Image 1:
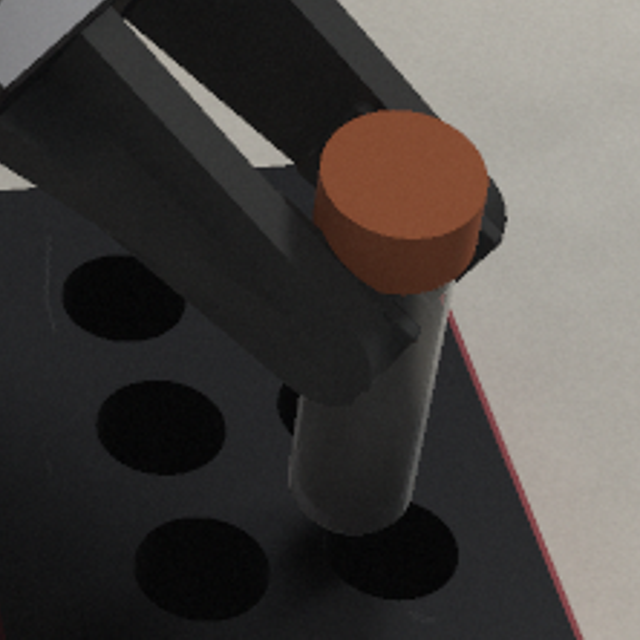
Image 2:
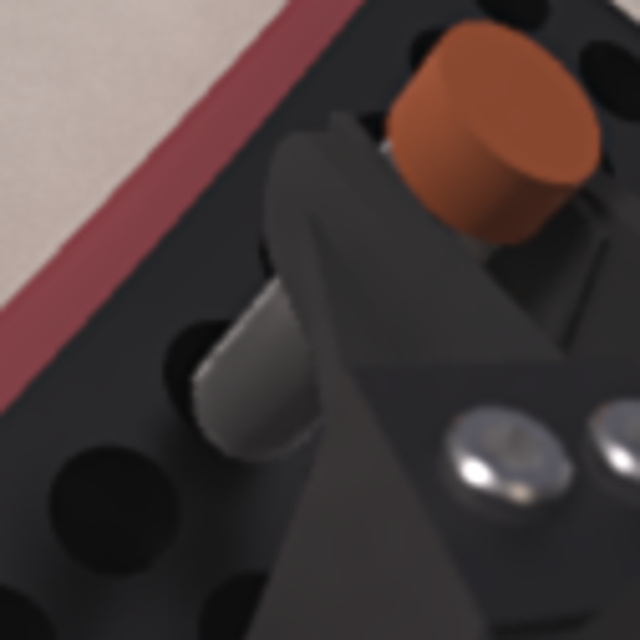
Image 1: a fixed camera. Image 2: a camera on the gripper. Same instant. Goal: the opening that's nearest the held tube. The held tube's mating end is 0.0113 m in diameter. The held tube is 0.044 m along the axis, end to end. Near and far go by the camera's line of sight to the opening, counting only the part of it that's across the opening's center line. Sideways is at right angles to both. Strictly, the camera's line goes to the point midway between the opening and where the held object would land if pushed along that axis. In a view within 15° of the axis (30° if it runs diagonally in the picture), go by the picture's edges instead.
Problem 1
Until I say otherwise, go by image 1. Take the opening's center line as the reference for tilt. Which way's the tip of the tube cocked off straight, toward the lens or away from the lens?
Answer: Away
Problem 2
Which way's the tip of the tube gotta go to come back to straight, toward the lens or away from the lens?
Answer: Toward
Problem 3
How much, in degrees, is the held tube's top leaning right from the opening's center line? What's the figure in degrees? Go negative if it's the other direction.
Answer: 1
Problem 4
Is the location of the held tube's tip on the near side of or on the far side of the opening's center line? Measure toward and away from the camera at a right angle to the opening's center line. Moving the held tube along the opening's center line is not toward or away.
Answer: far side
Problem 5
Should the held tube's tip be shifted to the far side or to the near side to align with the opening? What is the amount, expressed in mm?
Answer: near side, 2.3 mm
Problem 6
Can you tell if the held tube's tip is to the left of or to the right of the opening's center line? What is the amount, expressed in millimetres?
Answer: left, 4.5 mm
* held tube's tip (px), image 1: (349, 487)
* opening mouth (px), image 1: (390, 547)
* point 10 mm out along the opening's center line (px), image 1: (403, 471)
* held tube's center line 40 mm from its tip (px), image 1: (398, 204)
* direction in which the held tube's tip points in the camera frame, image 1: [-0.02, 0.70, 0.72]
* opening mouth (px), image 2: (223, 378)
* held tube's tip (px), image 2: (245, 410)
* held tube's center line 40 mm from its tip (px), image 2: (492, 134)
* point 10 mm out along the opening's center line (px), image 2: (261, 330)
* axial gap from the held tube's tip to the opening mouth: 4.3 mm
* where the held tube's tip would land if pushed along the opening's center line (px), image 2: (228, 429)
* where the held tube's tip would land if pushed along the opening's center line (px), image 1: (344, 520)
